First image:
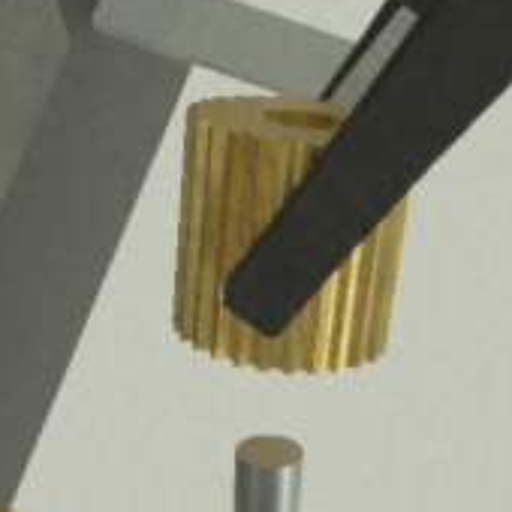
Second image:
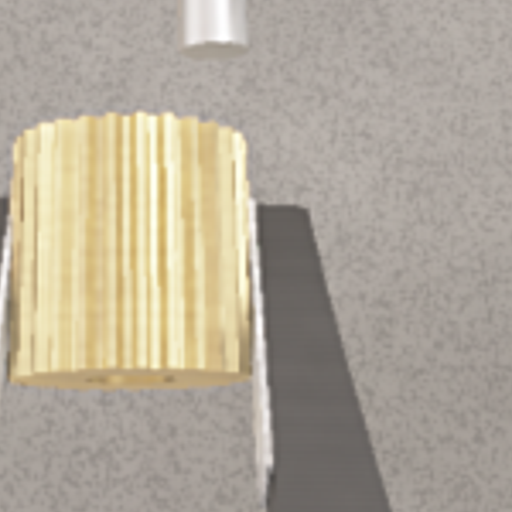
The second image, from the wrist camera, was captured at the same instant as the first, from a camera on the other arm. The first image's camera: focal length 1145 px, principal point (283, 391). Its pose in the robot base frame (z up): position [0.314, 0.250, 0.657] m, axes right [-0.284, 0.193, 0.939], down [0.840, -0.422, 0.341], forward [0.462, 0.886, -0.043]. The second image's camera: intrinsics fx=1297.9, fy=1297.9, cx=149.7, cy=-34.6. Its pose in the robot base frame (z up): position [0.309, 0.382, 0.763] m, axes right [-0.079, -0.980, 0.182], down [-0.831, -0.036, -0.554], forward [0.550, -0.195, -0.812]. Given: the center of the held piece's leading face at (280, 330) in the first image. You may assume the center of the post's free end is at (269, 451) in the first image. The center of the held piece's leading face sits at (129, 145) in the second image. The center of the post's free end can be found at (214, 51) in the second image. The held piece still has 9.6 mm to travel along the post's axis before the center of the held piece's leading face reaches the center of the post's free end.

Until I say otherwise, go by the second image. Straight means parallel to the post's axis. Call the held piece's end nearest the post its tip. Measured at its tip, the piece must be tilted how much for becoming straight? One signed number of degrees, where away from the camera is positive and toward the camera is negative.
-3°
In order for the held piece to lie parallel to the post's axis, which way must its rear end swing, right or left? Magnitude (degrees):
1° right
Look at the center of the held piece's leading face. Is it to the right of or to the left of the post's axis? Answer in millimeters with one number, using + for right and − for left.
-8.7
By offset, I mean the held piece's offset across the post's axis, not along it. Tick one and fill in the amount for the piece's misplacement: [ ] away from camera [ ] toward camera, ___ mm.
Toward camera, 0.8 mm
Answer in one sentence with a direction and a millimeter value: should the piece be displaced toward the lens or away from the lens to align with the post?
It should be displaced 0.8 mm away from the lens.
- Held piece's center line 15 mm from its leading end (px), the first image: (295, 190)
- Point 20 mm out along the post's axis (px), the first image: (280, 263)
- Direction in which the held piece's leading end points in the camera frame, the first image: [-0.10, 0.90, 0.42]
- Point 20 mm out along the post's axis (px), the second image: (223, 251)
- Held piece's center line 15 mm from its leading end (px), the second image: (130, 301)
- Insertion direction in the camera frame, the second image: [-0.03, -0.94, 0.34]
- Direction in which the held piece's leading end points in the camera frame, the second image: [-0.01, -0.92, 0.39]
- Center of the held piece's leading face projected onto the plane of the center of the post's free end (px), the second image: (127, 51)
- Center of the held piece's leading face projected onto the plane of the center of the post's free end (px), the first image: (275, 412)
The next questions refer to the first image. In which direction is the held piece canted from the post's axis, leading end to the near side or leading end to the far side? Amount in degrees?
1° to the near side
